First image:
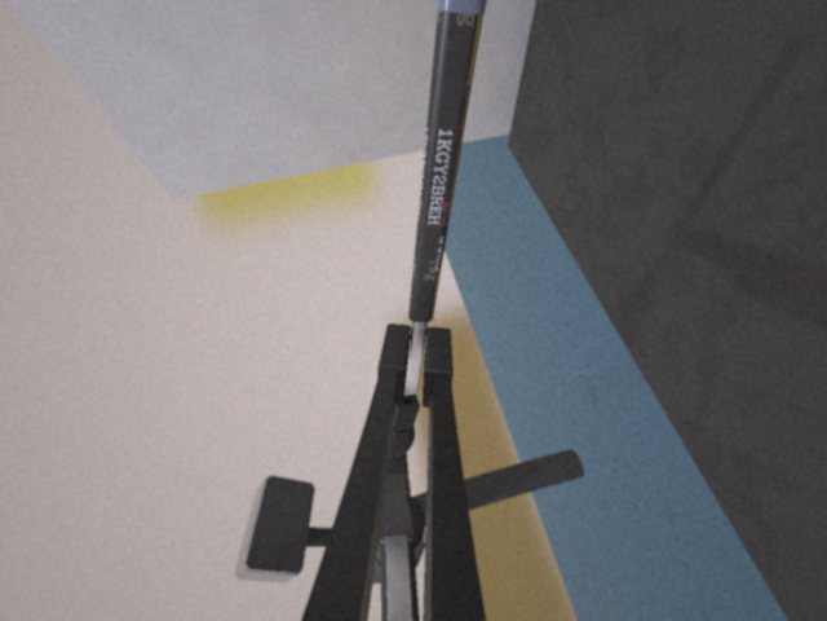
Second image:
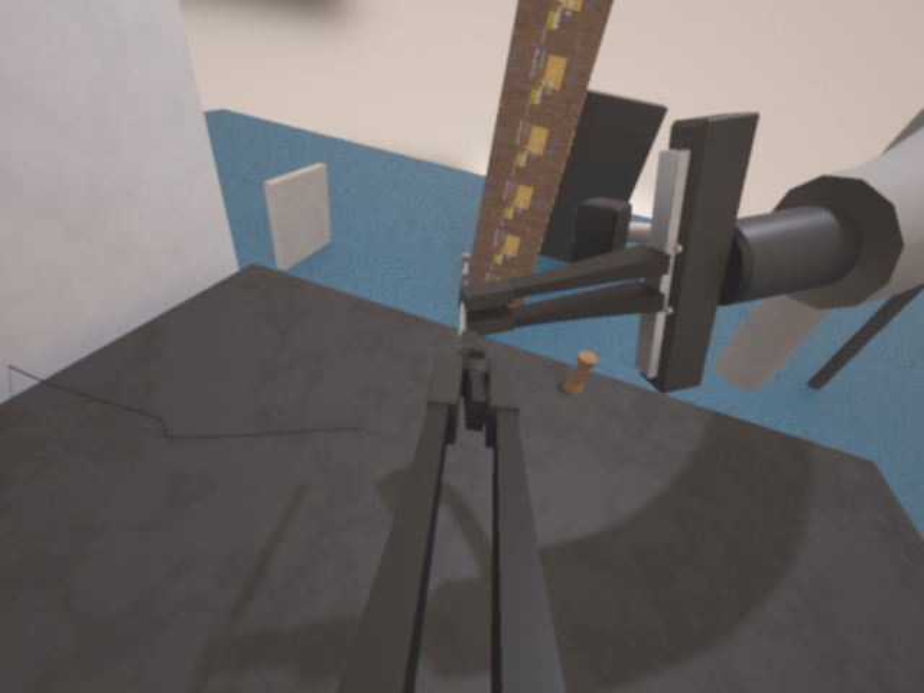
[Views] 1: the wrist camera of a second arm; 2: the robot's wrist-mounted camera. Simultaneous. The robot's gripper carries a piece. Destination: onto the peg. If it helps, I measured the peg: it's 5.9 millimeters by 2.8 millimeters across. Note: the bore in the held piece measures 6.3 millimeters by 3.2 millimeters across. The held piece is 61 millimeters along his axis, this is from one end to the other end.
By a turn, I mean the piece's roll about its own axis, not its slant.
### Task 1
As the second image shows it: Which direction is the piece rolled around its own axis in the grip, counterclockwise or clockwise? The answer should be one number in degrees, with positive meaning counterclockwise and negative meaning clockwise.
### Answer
-9
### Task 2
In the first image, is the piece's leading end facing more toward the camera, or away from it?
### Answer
toward
